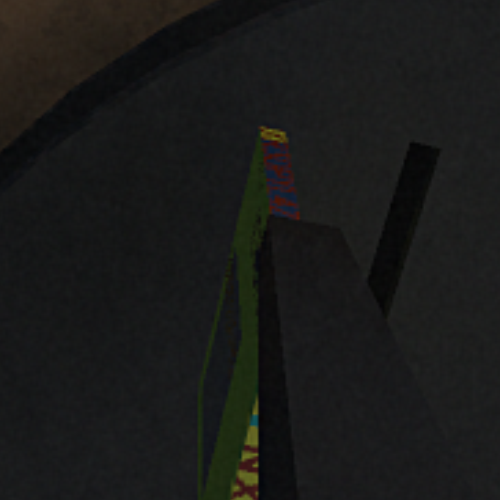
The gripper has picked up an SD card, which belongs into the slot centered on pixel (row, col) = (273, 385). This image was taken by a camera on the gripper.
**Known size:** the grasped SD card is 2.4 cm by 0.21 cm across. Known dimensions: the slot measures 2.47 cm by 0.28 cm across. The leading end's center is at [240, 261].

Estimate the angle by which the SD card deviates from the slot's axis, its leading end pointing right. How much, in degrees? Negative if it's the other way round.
0
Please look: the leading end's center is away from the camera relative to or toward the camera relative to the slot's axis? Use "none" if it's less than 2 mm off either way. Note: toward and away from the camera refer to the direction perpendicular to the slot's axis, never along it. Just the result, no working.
toward
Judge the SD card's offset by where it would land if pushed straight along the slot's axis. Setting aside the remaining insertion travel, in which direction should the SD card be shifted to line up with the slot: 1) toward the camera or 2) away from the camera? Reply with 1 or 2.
2
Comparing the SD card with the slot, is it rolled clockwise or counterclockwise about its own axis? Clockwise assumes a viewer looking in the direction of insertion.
counterclockwise
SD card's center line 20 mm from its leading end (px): [247, 376]
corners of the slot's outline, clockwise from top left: [410, 141], [441, 148], [361, 398], [332, 391]
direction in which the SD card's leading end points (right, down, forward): [0.00, -0.29, 0.96]
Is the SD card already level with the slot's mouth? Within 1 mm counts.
no
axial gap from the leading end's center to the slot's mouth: 5.8 mm
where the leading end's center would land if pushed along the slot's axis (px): [239, 234]
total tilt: 0°
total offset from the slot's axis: 13.4 mm
